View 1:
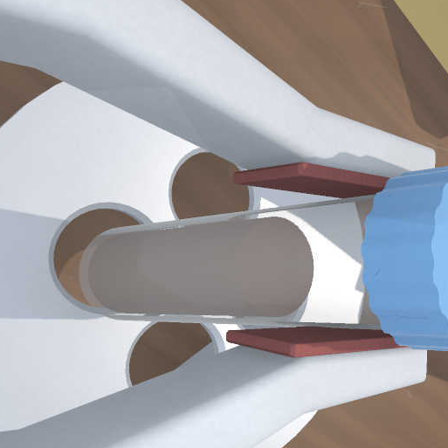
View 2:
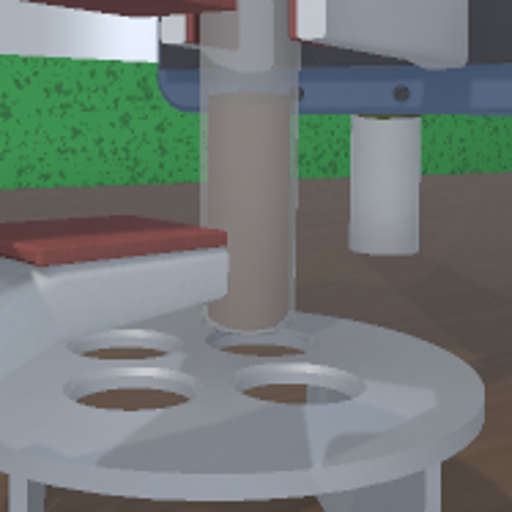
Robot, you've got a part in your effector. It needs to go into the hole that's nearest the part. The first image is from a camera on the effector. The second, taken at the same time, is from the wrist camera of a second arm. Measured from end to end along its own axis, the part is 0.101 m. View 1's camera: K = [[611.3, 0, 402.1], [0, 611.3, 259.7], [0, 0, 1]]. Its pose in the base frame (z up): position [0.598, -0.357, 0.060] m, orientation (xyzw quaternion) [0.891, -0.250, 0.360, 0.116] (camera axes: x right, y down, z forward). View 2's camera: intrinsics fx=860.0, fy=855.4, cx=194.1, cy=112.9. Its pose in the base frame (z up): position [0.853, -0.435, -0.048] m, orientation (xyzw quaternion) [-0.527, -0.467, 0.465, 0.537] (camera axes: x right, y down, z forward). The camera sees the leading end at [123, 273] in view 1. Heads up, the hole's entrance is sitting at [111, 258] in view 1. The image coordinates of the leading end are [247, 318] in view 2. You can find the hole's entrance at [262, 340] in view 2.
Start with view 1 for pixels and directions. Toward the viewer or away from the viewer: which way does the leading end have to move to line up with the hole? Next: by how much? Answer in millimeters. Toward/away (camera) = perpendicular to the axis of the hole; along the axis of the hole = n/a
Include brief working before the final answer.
View 1: leading end at [123, 273], hole at [111, 258]
View 2: leading end at [247, 318], hole at [262, 340]
Let g be the gap along the axis, d the offset away from view 1's camera, and s the offset downward in view 1
s ≈ 3.5 mm
In view 1 it looks 3.1 mm out along the axis: 0.33 g + 0.94 d - 0.03 s = 3.1
In view 2 it looks 5.2 mm out along the axis: 0.97 g - 0.22 d + 0.11 s = 5.2
Solving: g = 5.3 mm, d = 1.5 mm
=> toward, 1.5 mm
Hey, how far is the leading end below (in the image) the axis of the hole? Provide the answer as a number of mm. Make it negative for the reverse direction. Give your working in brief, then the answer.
Leading end at [123, 273], hole at [111, 258]
Gap along the axis ≈ 5.3 mm
Pushed straight in, it lands at [116, 272]
Its miss has a component of 13.9 px toward the bottom of the picture
Scale that way ≈ 3.94 px/mm
Offset = 13.9 / 3.94 = 3.5 mm
=> 3.5
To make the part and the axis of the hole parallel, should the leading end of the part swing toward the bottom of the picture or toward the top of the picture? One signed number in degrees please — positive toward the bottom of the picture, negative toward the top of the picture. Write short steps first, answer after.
Leading end at [123, 273]
50 mm back along its center line: [258, 267]
If it were straight, that would be at [222, 284]
The difference has a component of 20.3 px toward the top of the picture
At about 5.11 px/mm, that's 20.3 / 5.11 = 4.0 mm
Its rear end leans asin(4.0 / 50) = 5° that way, so its leading end points toward the bottom of the picture
=> -5
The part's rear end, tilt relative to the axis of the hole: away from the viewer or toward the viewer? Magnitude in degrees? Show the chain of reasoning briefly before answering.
If it were straight, the part would be seen about 20° from end-on
It's seen about 30° from end-on
Its rear end leans 30 - 20 = 10° away from the viewer, so its leading end points toward the viewer
=> away, 10 degrees
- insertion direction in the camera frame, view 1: [-0.70, -0.03, 0.71]
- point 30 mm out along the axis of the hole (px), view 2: [263, 219]
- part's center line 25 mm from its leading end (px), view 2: [248, 222]
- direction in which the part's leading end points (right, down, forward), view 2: [0.00, 0.99, 0.17]
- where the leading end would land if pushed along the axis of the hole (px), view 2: [247, 340]
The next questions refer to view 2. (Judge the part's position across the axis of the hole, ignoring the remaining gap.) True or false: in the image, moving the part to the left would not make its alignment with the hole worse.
False
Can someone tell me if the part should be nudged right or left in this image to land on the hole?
It should be nudged right.
